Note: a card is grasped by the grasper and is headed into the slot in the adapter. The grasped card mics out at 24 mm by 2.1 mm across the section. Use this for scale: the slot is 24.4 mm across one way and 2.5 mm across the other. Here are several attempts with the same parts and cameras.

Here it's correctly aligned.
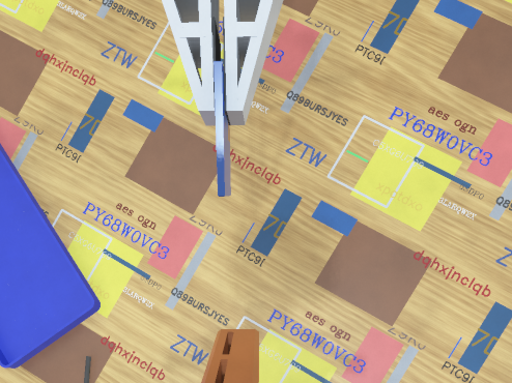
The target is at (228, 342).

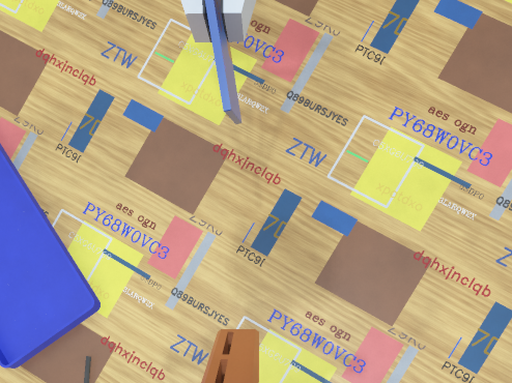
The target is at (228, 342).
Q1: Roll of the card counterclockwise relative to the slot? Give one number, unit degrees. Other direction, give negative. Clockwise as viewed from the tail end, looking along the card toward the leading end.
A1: -4.0

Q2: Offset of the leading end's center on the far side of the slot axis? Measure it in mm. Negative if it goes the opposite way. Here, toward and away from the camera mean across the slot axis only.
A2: -2

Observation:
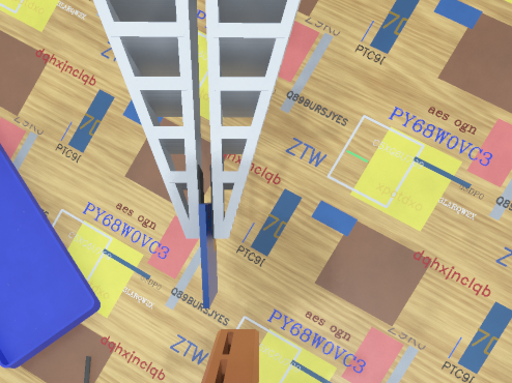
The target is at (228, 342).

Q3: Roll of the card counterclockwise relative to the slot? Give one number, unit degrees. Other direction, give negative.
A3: -0.7

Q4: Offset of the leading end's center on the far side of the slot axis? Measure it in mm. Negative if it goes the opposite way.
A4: +4

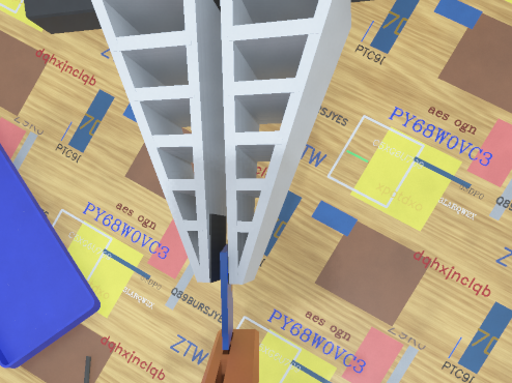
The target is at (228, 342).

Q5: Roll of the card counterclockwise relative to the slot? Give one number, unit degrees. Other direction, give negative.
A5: 0.0

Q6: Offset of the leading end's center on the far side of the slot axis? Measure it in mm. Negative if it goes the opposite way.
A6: 0

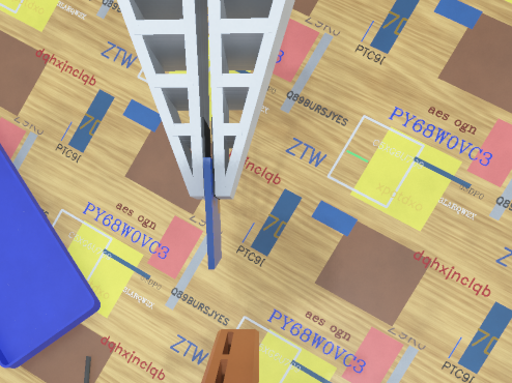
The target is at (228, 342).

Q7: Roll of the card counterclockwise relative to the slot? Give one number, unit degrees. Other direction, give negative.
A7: 0.0

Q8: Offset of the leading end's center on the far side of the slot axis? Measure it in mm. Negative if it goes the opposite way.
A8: +4

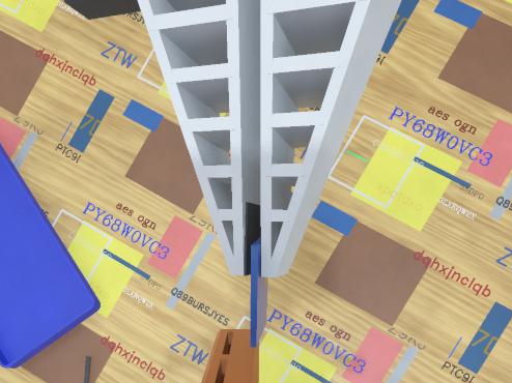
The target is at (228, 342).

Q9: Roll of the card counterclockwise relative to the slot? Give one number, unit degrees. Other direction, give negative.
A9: -8.3

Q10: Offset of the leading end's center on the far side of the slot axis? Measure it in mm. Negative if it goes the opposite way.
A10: -6
